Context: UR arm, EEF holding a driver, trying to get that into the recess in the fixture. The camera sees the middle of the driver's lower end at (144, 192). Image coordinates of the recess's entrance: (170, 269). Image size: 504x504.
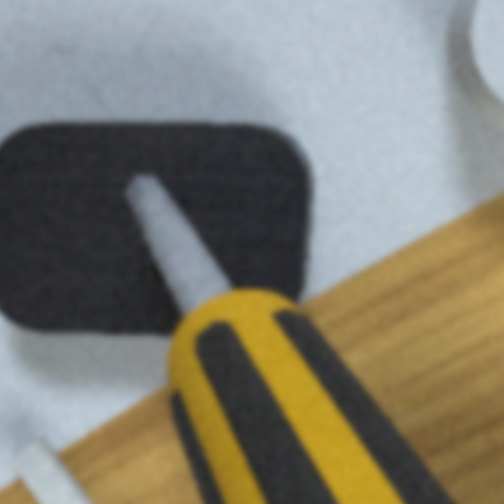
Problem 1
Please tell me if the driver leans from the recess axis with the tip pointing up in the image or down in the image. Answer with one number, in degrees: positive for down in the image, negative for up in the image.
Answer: -7

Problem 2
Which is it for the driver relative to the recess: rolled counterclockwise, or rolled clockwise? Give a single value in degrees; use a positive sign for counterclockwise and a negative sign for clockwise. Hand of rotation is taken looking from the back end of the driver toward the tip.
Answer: +2

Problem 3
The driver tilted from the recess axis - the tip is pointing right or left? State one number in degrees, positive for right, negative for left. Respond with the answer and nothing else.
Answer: -16

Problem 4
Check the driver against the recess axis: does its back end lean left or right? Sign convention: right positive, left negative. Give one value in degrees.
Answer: +16

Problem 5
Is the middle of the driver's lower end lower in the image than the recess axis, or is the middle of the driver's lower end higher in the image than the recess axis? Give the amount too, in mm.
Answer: Higher, 12.6 mm

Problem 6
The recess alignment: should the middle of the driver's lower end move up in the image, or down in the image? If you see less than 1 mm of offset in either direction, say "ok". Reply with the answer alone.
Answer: Down
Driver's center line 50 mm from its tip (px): (197, 283)
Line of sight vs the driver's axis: 12°

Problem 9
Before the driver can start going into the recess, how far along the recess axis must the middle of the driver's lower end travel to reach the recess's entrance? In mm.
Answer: Hard to tell from nearly end-on: about 10 to 30 mm. A look from the side would help.
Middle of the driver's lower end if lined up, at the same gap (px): (153, 282)
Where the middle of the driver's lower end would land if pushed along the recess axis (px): (162, 185)
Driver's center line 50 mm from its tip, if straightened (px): (48, 229)
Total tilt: 18°
